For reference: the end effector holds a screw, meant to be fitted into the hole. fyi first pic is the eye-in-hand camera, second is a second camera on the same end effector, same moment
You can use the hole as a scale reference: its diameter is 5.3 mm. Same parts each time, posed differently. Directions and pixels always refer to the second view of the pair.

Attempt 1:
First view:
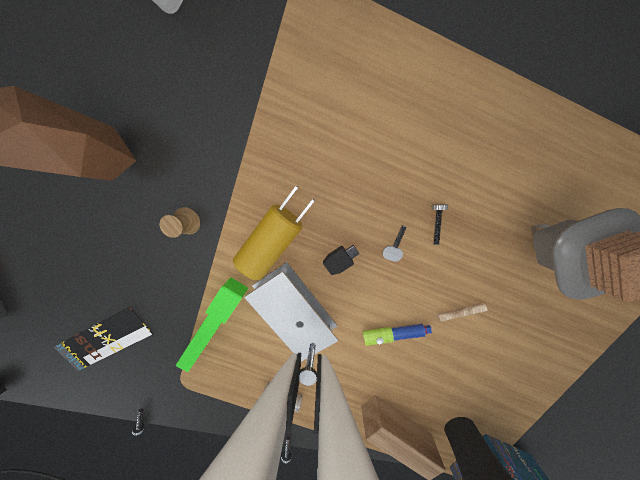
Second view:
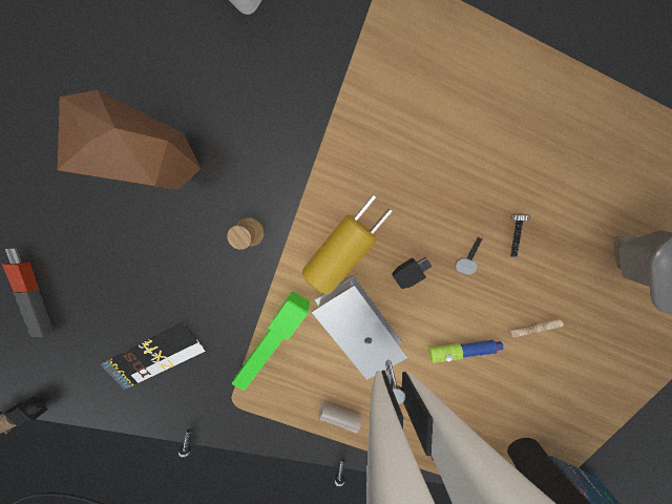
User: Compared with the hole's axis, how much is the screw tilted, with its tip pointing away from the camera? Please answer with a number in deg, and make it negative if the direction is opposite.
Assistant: 5
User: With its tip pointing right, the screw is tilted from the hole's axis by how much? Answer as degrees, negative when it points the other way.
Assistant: 1
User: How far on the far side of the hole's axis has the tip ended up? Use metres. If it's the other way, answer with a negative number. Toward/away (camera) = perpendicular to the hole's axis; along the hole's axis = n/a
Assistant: 0.0038
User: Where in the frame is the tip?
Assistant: (388, 362)
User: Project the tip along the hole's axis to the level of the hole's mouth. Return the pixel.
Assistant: (383, 343)

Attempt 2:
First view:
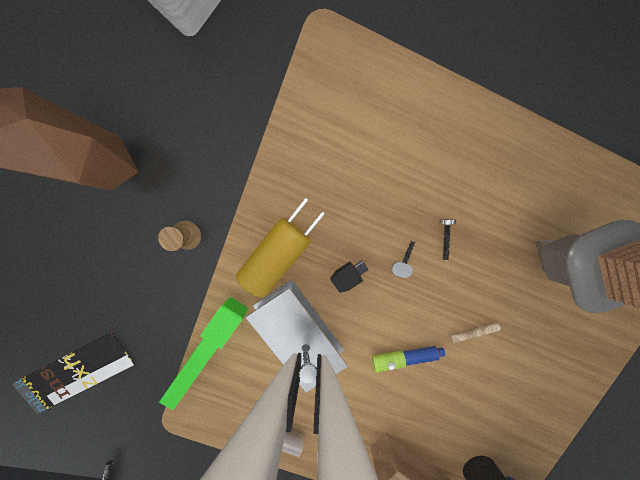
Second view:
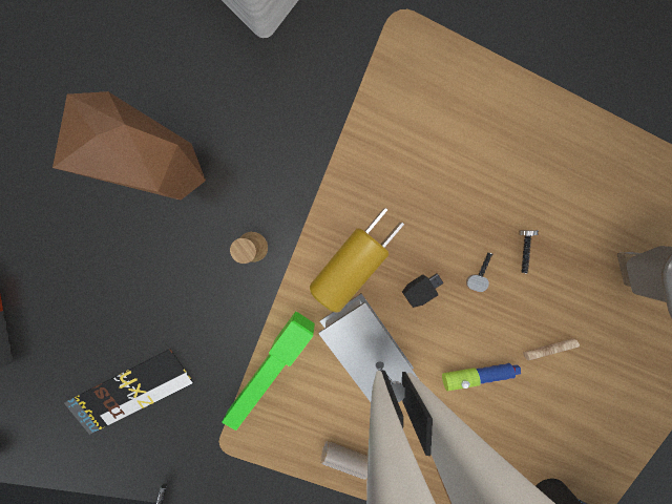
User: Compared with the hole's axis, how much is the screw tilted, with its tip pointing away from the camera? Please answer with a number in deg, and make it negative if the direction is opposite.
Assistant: 12
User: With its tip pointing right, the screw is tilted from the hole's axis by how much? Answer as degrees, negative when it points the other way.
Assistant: -9
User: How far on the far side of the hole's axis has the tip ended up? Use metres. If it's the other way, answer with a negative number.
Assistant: 0.0019
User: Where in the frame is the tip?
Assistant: (380, 371)
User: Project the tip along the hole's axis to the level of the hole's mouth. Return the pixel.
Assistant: (379, 368)
